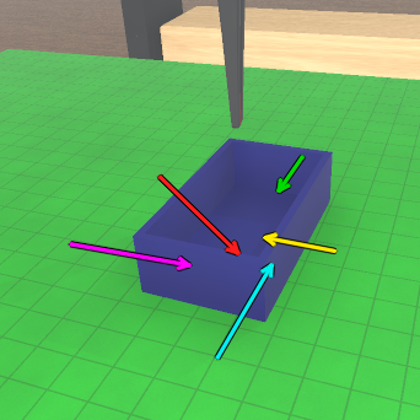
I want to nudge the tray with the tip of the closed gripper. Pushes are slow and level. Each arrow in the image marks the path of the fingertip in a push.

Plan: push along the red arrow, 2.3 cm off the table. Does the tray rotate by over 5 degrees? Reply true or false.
true
